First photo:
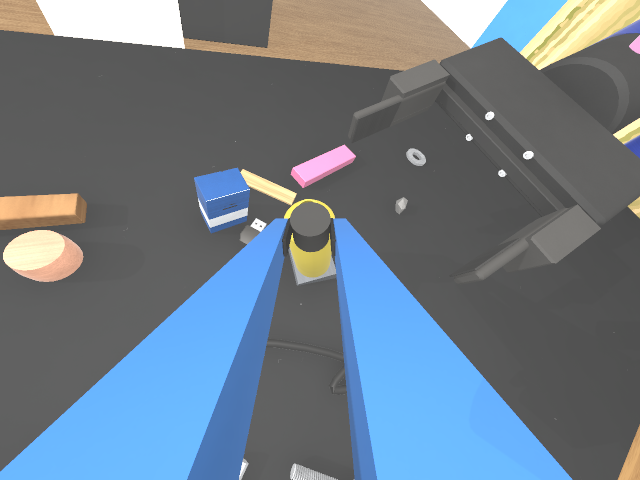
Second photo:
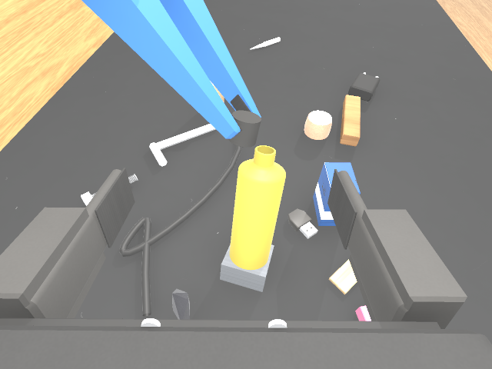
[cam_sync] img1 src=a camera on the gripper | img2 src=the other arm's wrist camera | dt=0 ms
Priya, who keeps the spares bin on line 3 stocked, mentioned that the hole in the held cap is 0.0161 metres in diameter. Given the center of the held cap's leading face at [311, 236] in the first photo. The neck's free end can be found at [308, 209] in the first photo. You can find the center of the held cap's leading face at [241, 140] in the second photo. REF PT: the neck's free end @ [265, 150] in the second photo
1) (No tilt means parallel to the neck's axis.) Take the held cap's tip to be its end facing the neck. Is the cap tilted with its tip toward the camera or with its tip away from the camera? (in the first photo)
It's tilted 6° with its tip toward the camera.
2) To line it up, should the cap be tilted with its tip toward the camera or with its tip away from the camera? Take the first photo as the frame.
Tilt it 6° with its tip away from the camera.
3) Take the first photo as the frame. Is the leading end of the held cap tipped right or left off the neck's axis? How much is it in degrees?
Left, 1°
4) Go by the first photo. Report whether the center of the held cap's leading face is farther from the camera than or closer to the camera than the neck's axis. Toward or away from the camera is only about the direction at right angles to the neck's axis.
Closer
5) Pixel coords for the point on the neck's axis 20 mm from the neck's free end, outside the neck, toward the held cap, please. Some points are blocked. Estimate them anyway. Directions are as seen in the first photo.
[306, 189]
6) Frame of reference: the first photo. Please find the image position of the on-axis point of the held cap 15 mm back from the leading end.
[310, 221]
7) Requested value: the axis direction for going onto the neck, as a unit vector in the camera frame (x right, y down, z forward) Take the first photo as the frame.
[0.00, 0.41, 0.91]
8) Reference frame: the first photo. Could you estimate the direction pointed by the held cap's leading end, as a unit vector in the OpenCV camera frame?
[0.00, 0.50, 0.87]
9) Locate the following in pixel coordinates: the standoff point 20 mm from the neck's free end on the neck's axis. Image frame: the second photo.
[270, 121]
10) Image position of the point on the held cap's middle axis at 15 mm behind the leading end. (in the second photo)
[246, 120]
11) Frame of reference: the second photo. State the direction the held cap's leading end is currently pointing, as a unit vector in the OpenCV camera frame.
[-0.19, 0.79, 0.58]
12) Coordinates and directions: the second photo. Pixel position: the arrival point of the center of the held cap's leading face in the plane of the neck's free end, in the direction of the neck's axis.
[241, 143]
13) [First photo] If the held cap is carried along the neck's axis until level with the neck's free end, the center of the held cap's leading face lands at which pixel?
[311, 237]
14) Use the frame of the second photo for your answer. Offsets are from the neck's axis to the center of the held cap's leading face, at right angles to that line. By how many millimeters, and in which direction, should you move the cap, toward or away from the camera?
6.0 mm toward the camera
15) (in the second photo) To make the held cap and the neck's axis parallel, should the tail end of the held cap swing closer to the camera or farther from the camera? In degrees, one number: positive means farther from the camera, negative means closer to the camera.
3
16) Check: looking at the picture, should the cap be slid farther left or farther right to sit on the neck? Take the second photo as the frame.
Farther right
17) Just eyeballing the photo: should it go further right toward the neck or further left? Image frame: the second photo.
It should go further right.
